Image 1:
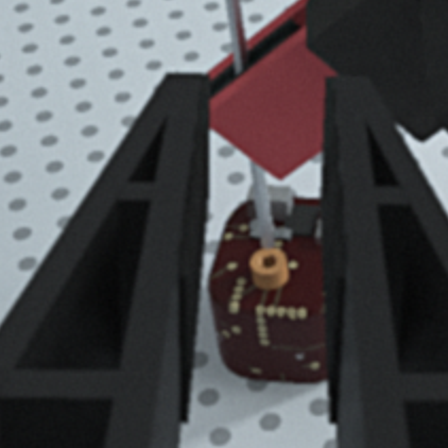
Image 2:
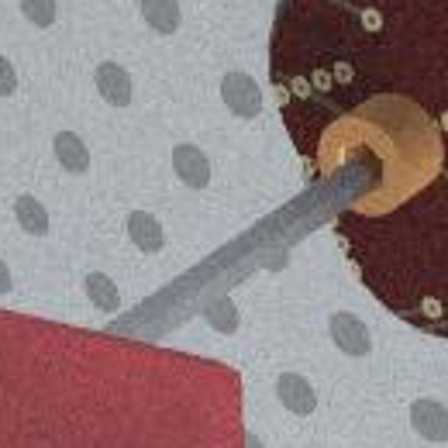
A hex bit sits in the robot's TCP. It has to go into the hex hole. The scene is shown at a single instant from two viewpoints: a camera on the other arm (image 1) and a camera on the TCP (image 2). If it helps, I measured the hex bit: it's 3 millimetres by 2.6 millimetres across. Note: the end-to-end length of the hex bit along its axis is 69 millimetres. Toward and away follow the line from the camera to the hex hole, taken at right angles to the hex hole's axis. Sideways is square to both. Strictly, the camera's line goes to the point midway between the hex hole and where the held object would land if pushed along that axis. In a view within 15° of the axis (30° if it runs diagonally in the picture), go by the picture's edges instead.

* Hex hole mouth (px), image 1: [268, 261]
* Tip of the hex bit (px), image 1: [268, 245]
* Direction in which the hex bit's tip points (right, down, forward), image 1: [0.06, 0.79, 0.61]
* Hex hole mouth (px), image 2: [361, 166]
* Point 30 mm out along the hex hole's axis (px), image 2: [86, 356]
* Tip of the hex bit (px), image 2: [356, 177]
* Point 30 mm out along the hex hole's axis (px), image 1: [252, 155]
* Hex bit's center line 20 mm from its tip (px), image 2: [176, 302]

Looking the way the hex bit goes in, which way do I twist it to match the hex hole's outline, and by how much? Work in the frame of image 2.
Clockwise, 10°

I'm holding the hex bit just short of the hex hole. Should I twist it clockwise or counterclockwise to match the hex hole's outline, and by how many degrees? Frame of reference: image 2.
Clockwise, 10 degrees.
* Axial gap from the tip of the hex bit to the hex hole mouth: 2.9 mm
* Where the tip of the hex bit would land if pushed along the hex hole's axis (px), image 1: [269, 254]
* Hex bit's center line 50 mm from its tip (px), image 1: [241, 58]
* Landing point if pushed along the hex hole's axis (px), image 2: [380, 161]

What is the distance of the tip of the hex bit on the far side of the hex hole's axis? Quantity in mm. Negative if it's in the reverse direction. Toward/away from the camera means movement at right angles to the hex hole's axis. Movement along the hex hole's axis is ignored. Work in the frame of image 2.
-1.7

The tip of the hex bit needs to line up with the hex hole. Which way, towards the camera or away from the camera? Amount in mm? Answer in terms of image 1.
Towards, 1.7 mm

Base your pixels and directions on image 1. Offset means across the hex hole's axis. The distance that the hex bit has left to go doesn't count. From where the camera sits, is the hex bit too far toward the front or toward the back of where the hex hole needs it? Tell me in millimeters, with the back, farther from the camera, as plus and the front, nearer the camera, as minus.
+1.7 mm
